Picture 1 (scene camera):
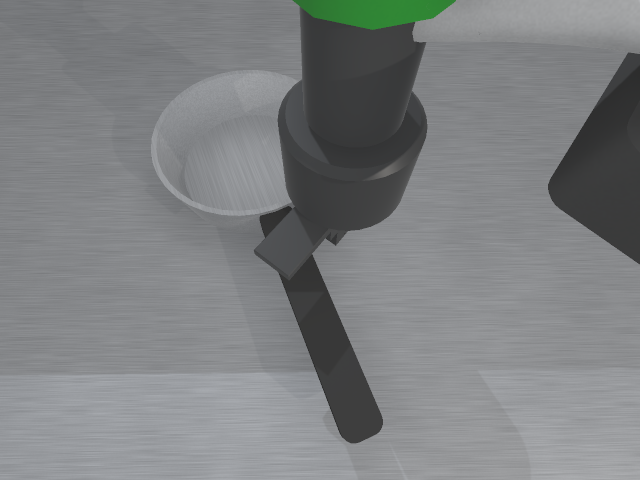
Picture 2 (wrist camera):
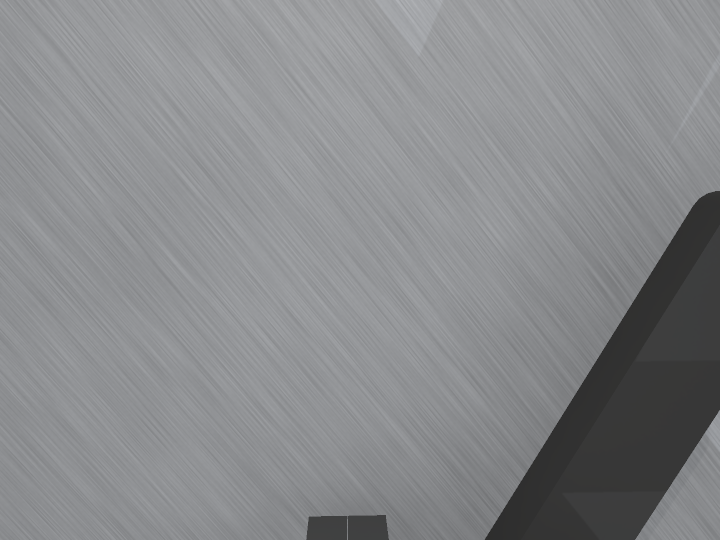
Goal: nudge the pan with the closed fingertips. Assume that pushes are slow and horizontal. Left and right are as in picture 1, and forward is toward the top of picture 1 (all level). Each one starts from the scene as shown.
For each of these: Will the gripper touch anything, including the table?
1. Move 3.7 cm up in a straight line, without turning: No.
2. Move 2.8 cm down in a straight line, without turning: Yes.
